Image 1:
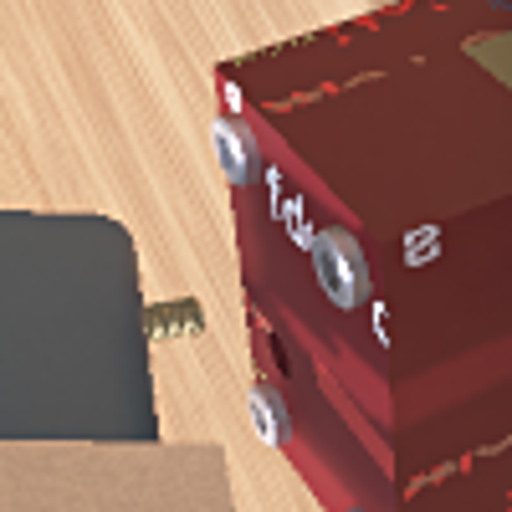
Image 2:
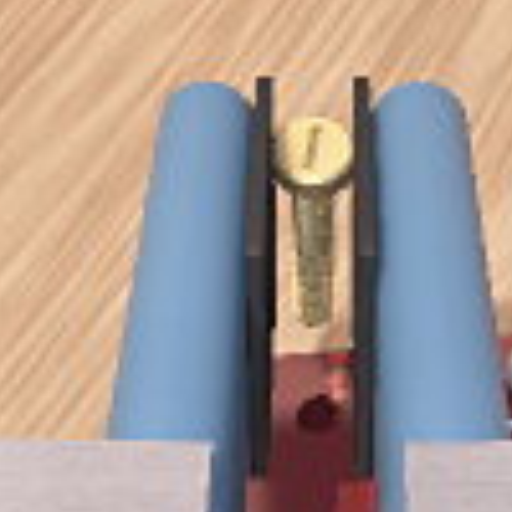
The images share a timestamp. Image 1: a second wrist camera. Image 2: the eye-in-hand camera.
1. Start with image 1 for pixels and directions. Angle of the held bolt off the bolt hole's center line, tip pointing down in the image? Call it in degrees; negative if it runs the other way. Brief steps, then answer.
Tip at (196,314)
10 mm back along its center line: (103,332)
If it were straight, that would be at (101,349)
The difference has a component of 14.7 px up in the image
At about 10.46 px/mm, that's 14.7 / 10.46 = 1.4 mm
Its tail end leans asin(1.4 / 10) = 8° that way, so its tip points down in the image
Answer: 8
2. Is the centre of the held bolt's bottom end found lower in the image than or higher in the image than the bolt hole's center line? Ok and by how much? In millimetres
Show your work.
Tip at (196,314), bolt hole at (279,355)
Gap along the axis ≈ 4.3 mm
Pushed straight in, it lands at (236,299)
Its miss has a component of 67.0 px up in the image
Scale that way ≈ 10.44 px/mm
Offset = 67.0 / 10.44 = 6.4 mm
Answer: 6.4 mm higher
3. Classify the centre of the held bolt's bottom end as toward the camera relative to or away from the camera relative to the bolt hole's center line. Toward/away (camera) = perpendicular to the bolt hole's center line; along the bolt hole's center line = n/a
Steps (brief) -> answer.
Image 1: tip at (196,314), bolt hole at (279,355)
Image 2: tip at (314,312), bolt hole at (318,414)
Let g be the gap along the axis, d the offset away from image 1's camera, and s the offset downward in image 1
s ≈ -6.4 mm
In image 1 it looks 6.1 mm out along the axis: 0.96 g + 0.28 d + 0.01 s = 6.1
In image 2 it looks 9.7 mm out along the axis: 0.59 g + 0.77 d - 0.24 s = 9.7
Solving: g = 4.3 mm, d = 7.3 mm
Answer: away
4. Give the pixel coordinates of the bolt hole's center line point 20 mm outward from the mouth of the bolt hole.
(81,430)
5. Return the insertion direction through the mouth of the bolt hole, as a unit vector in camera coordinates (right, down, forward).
[0.93, -0.32, 0.18]
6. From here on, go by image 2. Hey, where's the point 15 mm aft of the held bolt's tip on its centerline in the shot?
(313,228)
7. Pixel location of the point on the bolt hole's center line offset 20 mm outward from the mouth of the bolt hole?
(265,298)
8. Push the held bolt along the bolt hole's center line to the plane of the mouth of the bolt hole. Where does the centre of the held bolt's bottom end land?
(324,335)
